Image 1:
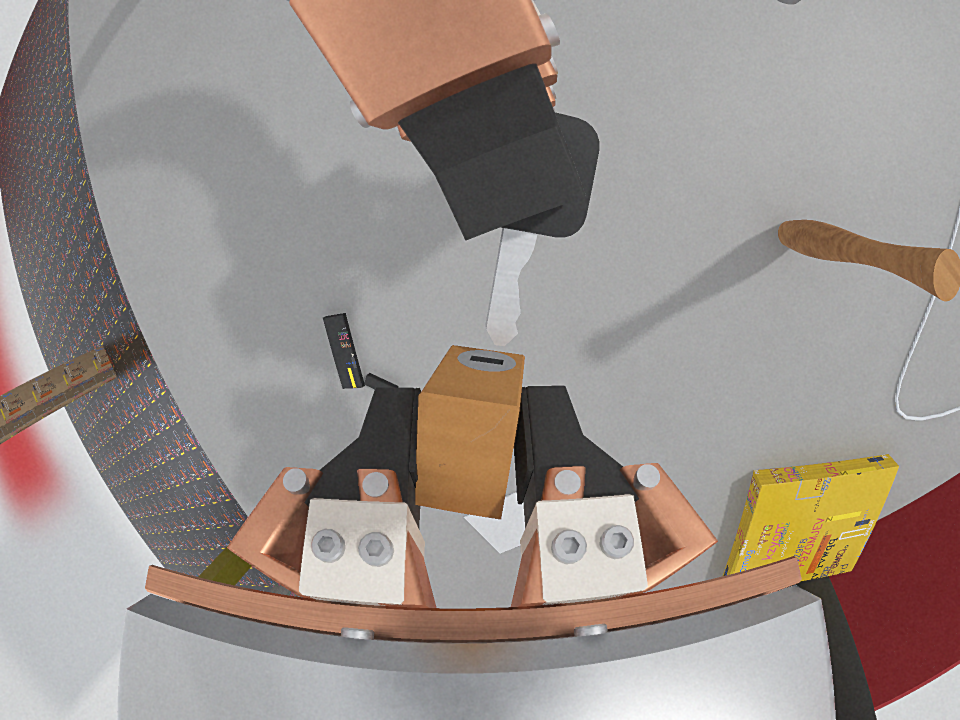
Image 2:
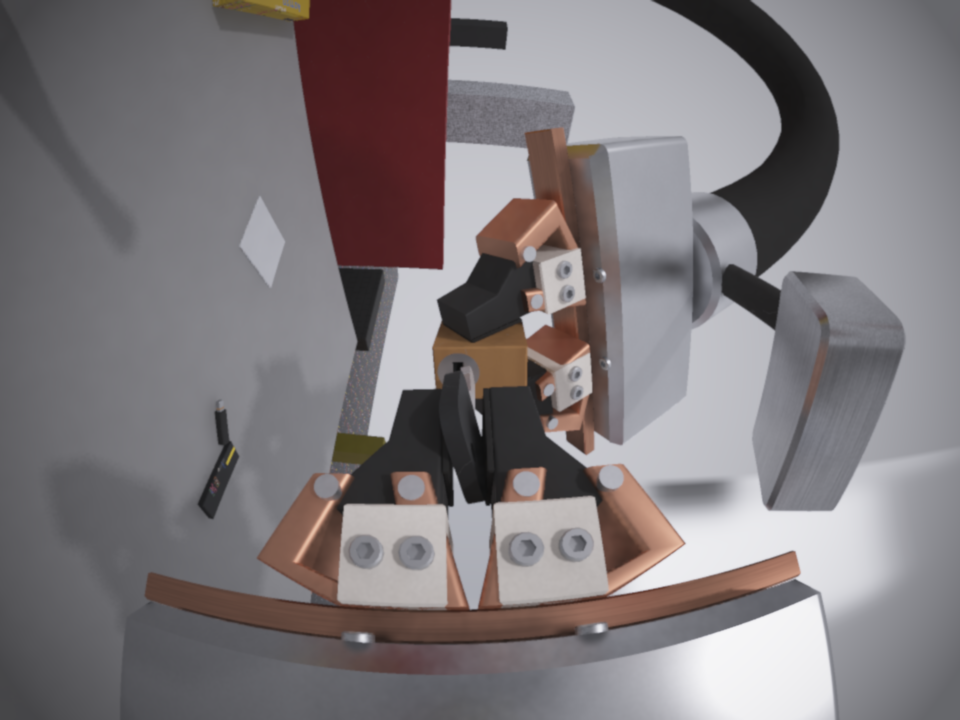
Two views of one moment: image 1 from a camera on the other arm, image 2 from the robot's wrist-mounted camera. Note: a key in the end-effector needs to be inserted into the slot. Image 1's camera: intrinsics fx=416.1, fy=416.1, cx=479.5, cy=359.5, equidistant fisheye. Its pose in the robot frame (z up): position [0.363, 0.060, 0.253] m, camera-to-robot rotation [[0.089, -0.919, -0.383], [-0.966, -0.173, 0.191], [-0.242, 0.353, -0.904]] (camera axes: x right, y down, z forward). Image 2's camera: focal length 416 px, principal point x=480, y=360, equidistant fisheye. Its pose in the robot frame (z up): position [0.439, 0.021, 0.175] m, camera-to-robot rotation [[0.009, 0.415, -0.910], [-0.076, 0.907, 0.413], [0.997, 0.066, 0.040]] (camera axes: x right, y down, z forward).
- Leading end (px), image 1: x=499, y=343
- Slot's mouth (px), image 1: x=486, y=360
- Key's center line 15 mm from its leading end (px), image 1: x=512, y=269
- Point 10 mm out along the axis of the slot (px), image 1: x=491, y=314
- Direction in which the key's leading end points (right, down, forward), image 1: [-0.16, 0.91, 0.39]
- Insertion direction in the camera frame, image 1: [-0.10, 0.93, 0.35]
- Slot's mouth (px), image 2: x=458, y=372
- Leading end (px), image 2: x=468, y=373
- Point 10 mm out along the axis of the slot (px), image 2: x=455, y=388
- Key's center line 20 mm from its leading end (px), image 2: x=466, y=405
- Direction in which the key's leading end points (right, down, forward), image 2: [-0.01, -0.35, 0.94]
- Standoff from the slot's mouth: 5.1 mm
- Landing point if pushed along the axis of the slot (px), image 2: x=469, y=365
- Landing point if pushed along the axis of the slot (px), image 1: x=496, y=367
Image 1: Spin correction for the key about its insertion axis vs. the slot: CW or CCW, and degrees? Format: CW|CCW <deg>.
CW 12
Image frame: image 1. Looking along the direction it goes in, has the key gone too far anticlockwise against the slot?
Yes
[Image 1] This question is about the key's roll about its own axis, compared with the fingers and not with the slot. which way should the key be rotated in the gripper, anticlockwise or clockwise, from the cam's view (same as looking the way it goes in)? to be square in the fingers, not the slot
clockwise
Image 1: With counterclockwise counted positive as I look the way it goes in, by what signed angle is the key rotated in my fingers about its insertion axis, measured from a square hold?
13°
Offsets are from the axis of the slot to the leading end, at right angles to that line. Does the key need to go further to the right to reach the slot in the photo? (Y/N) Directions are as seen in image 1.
N
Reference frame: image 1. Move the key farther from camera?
Yes
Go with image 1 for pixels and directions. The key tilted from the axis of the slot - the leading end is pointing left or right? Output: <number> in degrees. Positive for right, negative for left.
-4
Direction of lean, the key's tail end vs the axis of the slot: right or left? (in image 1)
Right
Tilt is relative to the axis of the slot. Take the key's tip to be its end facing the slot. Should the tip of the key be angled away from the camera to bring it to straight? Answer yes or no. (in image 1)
no
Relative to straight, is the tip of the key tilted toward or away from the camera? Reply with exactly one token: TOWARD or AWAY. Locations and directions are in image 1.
AWAY
